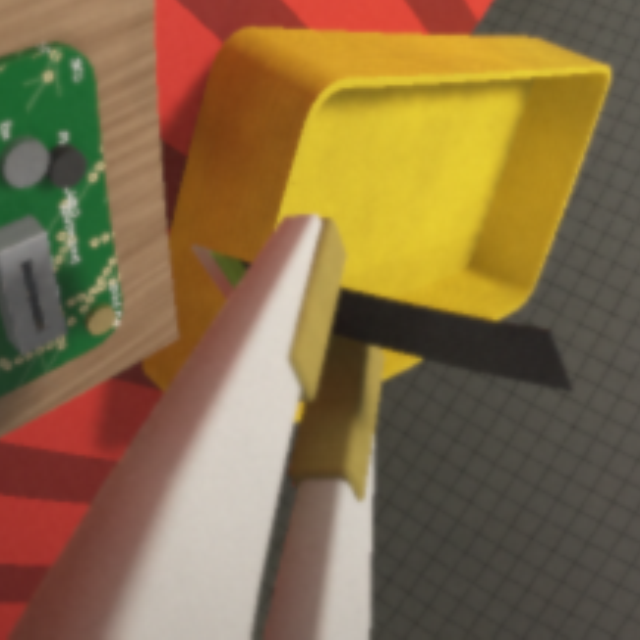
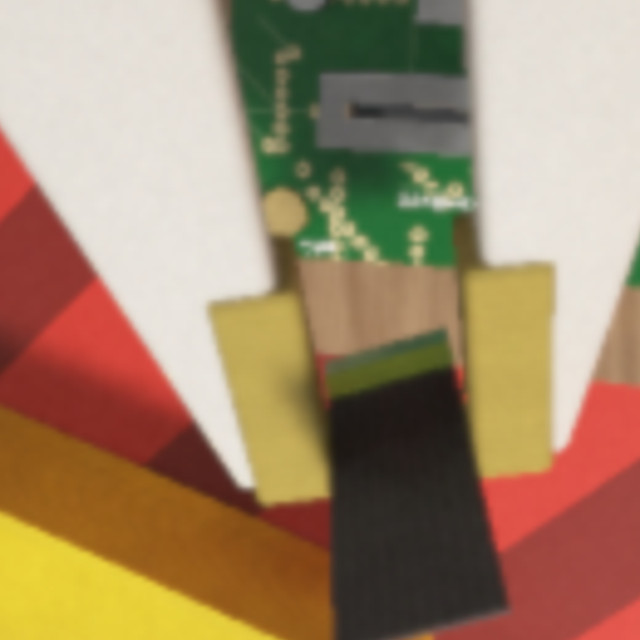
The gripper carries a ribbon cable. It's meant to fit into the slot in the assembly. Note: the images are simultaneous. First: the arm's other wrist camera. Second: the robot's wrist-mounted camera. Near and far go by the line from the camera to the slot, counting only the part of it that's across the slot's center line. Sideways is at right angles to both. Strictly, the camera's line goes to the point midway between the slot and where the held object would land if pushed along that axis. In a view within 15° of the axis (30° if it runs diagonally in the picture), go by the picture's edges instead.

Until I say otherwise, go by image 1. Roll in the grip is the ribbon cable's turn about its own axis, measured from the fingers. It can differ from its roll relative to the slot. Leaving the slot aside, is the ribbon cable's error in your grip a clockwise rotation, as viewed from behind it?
No
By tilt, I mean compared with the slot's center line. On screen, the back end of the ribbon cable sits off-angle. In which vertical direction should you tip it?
Down
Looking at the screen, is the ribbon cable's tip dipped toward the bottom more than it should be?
Yes
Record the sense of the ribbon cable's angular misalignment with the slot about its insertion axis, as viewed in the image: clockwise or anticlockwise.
anticlockwise
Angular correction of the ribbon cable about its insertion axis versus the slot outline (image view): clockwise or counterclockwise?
clockwise
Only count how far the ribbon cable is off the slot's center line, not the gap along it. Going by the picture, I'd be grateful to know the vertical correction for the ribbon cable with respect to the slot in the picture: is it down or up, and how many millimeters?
Down, 22 mm
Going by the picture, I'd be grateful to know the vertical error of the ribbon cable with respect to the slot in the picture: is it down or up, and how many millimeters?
Up, 22 mm
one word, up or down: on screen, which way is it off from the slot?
up
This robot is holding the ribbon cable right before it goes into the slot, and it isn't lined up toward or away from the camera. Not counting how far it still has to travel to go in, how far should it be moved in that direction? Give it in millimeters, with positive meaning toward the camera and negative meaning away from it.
+10 mm
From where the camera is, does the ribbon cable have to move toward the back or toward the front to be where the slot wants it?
front
